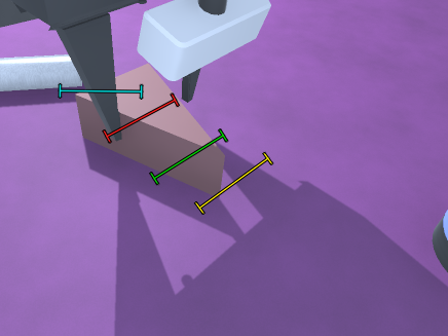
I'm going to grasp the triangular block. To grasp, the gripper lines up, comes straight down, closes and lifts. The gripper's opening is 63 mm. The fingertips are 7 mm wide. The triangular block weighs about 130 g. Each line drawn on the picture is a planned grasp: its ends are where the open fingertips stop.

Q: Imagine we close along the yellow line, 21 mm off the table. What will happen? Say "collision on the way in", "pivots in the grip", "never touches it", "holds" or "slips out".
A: never touches it
